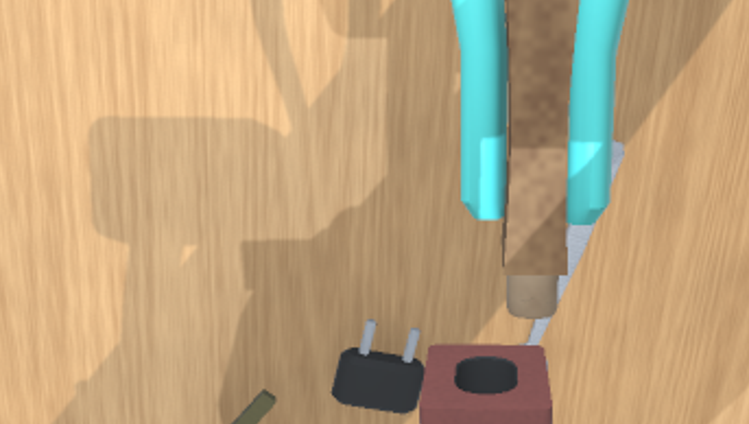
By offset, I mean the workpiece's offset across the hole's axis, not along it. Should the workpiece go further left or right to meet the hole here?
left

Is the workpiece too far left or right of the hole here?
right

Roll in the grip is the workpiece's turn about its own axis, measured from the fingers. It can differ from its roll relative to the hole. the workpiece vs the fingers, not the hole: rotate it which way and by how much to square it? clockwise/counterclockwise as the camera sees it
clockwise, 16°

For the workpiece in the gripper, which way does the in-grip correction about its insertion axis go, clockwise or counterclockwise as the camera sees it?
clockwise

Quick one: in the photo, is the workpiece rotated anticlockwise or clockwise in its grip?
It's rotated anticlockwise in its grip.

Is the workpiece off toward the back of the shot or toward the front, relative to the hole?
Toward the back
